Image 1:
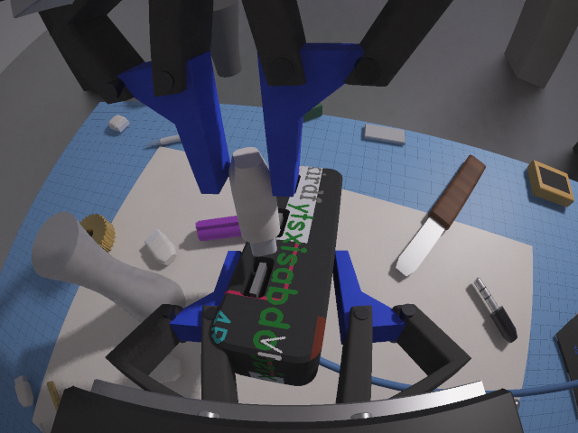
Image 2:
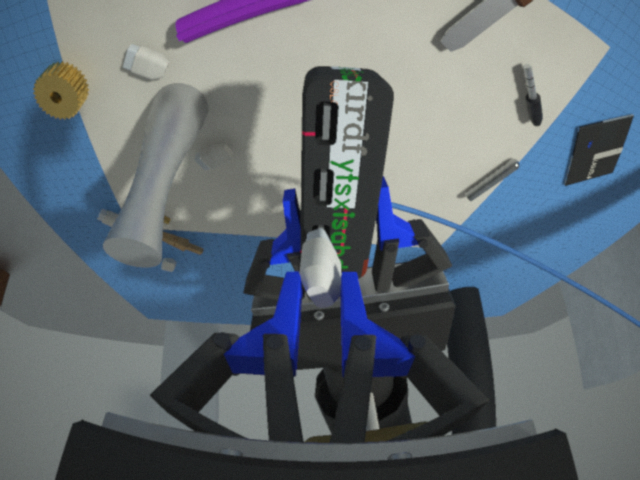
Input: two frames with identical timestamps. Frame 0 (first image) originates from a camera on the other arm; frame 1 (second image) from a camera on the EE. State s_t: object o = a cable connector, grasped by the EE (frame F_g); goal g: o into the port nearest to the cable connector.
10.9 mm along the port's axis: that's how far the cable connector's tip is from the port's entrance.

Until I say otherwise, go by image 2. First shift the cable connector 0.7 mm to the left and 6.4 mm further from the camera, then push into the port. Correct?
Not yet. Tilt the cable connector's rear end 2.7 degrees to the right, pivoting on its tip. Turn it 26.0 degrees clockwise, as seen from its rear end. Then make that move, and guide it straight in.

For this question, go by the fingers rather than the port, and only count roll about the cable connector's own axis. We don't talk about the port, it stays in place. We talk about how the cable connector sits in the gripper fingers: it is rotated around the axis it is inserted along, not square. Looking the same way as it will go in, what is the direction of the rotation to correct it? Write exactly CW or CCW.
CW

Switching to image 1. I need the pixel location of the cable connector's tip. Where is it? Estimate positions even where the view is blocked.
(260, 237)

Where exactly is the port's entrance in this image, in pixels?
(257, 275)

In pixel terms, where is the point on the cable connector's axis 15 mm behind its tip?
(253, 197)

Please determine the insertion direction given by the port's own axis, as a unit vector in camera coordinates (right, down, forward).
[0.02, 0.76, 0.65]

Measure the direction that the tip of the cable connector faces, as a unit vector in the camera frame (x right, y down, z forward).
[0.07, 0.76, 0.64]

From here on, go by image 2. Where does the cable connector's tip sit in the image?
(322, 244)

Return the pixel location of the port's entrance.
(320, 240)

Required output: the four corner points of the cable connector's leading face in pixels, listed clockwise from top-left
(305, 232), (322, 227), (338, 256), (322, 261)

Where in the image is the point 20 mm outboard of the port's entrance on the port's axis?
(321, 272)

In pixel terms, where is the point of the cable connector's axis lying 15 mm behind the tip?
(321, 271)

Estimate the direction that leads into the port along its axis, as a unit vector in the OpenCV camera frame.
[-0.02, -0.63, 0.78]

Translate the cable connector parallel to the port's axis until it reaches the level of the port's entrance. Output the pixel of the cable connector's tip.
(321, 228)

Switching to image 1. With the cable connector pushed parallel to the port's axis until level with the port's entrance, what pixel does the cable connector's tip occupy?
(263, 261)
